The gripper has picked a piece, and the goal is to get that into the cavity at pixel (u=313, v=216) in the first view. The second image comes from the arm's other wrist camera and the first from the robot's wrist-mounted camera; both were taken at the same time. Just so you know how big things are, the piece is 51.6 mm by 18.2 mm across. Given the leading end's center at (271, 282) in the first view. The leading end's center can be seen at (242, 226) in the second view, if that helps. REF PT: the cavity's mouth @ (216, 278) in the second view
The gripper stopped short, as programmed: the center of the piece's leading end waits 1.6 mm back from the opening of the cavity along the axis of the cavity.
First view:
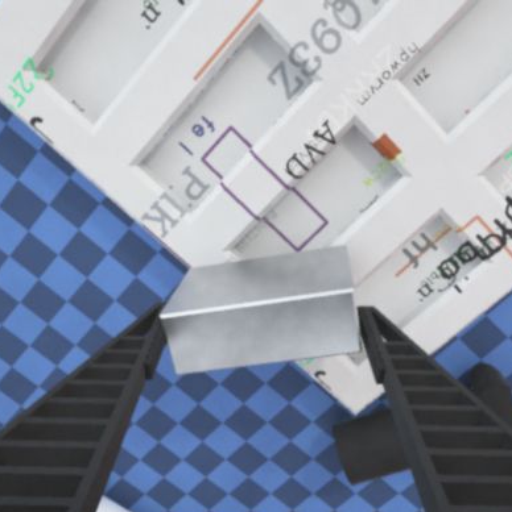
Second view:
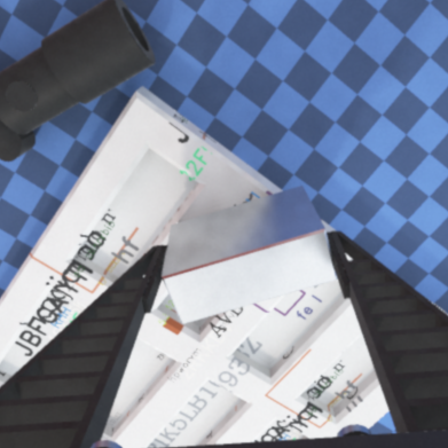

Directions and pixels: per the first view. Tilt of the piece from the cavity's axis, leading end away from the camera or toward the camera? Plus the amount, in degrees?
Away, 1 degree
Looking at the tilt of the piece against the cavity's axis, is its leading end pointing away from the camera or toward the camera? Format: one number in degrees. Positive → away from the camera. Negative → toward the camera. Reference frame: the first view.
+1
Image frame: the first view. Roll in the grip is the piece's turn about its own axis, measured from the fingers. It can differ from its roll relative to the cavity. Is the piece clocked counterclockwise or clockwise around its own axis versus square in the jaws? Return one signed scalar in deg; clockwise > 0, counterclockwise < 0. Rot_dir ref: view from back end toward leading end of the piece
-11
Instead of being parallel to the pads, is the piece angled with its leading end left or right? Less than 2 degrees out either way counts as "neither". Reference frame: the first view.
Right
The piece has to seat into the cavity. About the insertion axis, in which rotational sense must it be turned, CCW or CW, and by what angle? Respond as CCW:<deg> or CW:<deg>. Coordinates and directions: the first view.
CCW:36
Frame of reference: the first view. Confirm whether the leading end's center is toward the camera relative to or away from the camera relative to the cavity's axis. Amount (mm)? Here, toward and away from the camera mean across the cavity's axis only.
Away, 21.7 mm
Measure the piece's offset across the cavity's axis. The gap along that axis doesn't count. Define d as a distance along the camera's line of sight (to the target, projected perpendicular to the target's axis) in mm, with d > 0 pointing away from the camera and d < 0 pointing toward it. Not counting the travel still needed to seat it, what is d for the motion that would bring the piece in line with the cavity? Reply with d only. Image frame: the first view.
-21.7
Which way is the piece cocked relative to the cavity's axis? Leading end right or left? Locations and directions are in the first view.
Right
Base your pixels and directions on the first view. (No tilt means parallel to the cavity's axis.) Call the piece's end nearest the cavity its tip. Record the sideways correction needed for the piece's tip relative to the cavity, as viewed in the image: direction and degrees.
Left, 2°
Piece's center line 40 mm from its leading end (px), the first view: (261, 331)
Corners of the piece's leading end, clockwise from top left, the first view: (192, 269), (344, 246), (351, 295), (203, 315)
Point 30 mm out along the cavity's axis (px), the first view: (317, 242)
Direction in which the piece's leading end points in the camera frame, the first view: [0.08, -0.38, 0.92]
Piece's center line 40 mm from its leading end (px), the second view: (250, 275)
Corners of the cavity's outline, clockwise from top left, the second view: (235, 211), (281, 243), (199, 337), (155, 311)
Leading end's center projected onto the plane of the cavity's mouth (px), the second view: (242, 224)
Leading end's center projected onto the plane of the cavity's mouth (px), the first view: (271, 280)
